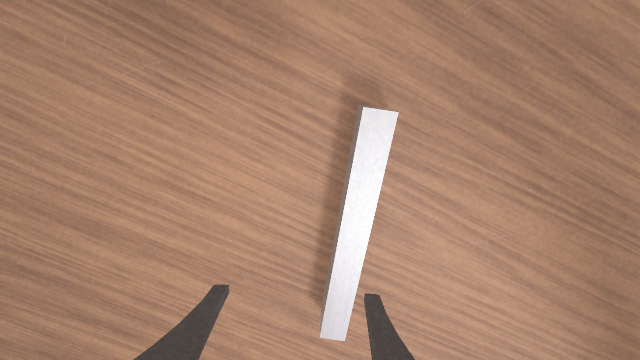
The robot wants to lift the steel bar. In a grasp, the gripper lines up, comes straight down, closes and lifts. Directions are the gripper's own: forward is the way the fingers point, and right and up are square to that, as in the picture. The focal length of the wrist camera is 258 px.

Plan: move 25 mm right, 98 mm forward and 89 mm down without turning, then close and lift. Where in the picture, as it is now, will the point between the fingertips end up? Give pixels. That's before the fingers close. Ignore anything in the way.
[338, 292]

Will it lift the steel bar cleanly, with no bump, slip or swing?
No.

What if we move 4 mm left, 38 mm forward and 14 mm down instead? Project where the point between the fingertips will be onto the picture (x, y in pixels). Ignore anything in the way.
[297, 261]

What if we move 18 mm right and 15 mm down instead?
[339, 323]
